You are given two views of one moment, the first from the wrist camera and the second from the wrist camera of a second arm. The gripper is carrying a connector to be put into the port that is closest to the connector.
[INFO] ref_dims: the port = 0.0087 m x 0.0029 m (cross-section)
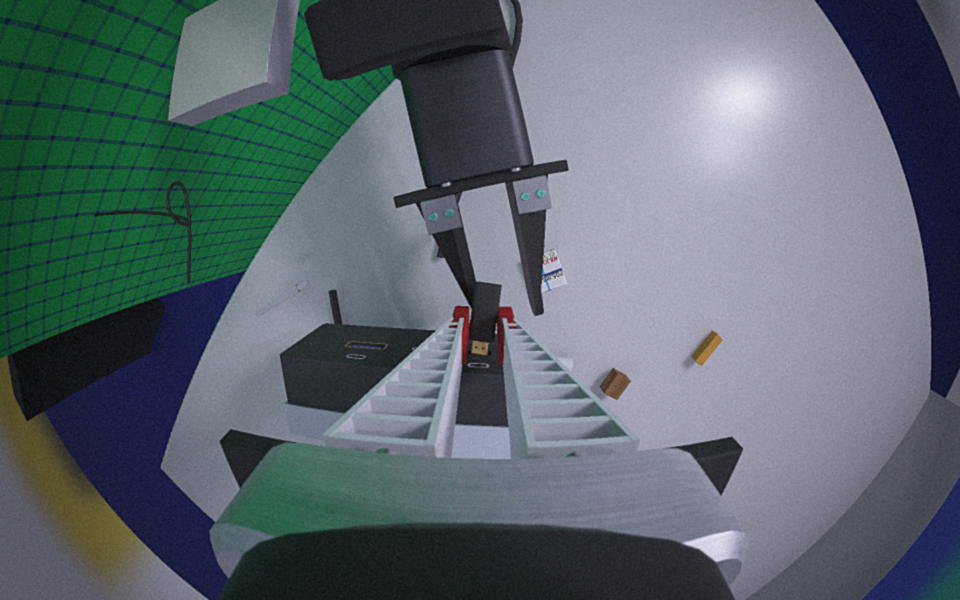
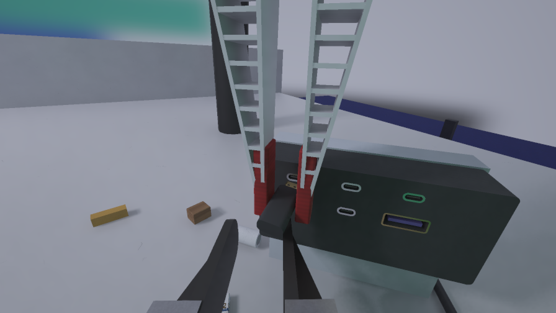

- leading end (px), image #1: (479,353)
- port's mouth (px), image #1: (478,365)
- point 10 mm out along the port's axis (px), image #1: (479,347)
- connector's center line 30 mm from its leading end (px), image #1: (487,294)
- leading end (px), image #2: (293,184)
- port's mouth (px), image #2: (295,177)
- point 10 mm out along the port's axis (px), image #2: (291,186)
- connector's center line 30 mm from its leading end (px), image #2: (274,220)
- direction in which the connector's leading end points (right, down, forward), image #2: [0.36, -0.47, 0.81]
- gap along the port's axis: 5.9 mm
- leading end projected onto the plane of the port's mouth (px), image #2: (295,179)
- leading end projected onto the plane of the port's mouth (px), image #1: (478,364)
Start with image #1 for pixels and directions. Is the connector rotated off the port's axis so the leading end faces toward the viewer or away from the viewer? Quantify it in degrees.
toward, 6°
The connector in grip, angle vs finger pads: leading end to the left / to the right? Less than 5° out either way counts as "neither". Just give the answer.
left
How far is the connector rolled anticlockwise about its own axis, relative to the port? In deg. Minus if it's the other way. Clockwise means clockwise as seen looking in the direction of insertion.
-6
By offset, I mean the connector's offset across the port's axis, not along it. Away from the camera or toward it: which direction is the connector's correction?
Toward the camera.
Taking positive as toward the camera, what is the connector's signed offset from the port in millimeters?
-1.3 mm
